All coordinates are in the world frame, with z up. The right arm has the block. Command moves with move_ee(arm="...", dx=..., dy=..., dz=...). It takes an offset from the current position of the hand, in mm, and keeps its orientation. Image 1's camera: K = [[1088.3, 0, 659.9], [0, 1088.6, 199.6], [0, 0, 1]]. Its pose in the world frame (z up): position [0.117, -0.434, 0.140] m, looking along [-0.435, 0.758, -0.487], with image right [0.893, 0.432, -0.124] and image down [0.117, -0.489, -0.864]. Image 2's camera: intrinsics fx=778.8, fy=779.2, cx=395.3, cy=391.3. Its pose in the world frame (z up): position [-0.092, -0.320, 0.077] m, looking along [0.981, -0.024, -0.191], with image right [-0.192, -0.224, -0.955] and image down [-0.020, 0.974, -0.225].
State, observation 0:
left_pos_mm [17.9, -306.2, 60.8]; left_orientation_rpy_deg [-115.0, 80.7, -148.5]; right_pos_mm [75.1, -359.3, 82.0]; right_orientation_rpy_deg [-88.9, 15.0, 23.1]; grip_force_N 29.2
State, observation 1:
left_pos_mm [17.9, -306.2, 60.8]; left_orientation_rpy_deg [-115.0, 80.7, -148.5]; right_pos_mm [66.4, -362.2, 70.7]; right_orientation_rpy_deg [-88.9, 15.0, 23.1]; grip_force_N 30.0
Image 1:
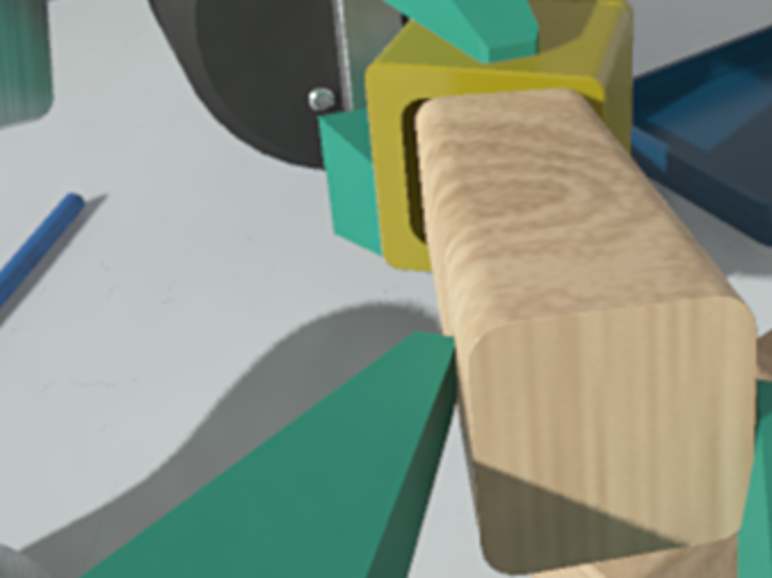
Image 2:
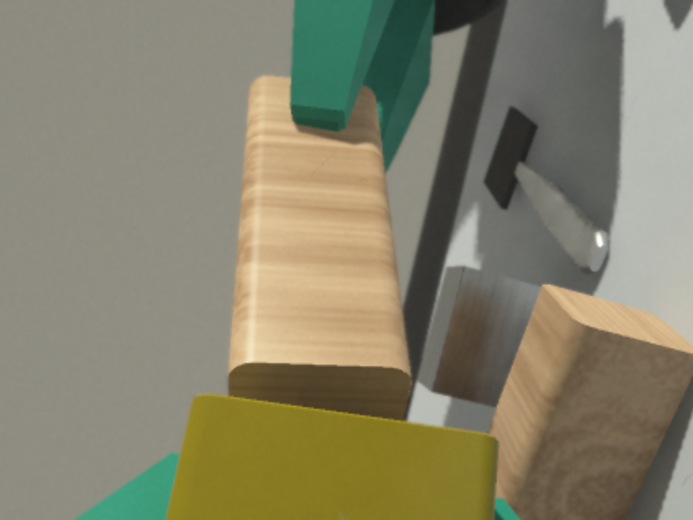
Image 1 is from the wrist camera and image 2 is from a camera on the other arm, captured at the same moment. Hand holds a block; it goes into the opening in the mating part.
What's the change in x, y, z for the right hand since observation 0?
[-8.7, -2.9, -11.3]
